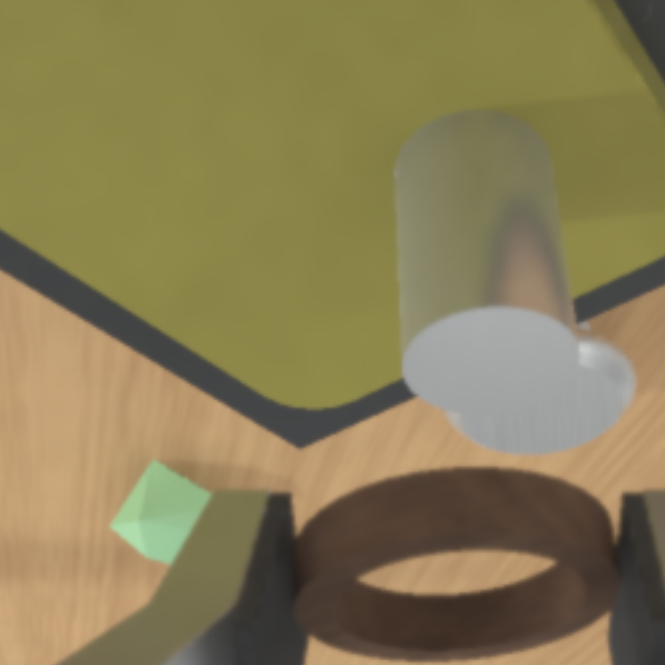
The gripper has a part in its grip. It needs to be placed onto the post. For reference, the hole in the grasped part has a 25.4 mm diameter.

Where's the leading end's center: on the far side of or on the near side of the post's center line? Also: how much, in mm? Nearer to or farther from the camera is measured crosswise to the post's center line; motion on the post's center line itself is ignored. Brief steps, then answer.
Leading end at (454, 545), post at (491, 365)
Gap along the axis ≈ 29.1 mm
Pushed straight on, it lands at (440, 323)
Its miss has a component of 45.6 px to the near side
Scale that way ≈ 5.08 px/mm
Offset = 45.6 / 5.08 = 9.0 mm
Answer: 9.0 mm to the near side
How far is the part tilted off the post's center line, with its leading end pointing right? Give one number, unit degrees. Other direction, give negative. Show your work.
Leading end at (454, 545)
10 mm back along its center line: (462, 636)
If it were straight, that would be at (460, 636)
The difference has a component of 1.7 px right
At about 10.2 px/mm, that's 1.7 / 10.2 = 0.2 mm
Its rear end leans asin(0.2 / 10) = 1° that way, so its leading end points left
Answer: -1
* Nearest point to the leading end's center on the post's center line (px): (511, 576)
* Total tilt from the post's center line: 1 degree
